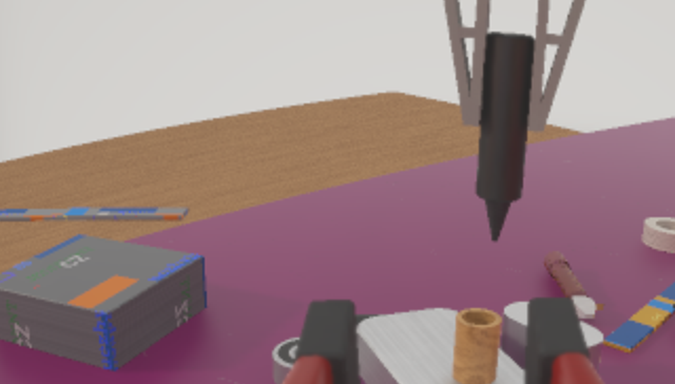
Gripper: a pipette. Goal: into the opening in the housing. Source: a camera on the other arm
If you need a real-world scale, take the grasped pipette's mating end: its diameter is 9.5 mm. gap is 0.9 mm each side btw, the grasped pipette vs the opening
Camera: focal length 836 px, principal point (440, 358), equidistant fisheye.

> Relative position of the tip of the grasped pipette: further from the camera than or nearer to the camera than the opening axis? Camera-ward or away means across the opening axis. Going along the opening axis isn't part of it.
further
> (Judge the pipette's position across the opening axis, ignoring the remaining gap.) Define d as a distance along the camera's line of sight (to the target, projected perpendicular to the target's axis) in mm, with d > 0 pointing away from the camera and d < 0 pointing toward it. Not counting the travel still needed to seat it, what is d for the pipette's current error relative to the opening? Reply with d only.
11
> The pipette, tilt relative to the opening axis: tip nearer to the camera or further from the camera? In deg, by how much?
nearer, 2°
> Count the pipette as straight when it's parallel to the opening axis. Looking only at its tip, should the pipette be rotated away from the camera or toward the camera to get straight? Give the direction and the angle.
Away from the camera, 2°
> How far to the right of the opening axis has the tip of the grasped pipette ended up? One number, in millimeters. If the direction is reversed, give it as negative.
3
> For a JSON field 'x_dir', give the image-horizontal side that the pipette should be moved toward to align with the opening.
left
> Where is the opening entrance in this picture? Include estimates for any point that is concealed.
(478, 317)
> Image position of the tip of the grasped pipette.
(494, 240)
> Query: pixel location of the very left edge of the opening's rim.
(462, 316)
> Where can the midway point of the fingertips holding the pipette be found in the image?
(504, 126)
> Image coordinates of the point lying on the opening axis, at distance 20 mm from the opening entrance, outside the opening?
(483, 261)
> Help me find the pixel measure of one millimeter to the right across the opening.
3.0
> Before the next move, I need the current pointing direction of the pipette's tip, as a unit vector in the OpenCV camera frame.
[-0.06, 0.90, 0.43]
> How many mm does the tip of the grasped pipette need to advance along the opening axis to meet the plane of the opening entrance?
23 mm
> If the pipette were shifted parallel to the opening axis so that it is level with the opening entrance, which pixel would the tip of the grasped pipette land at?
(489, 304)
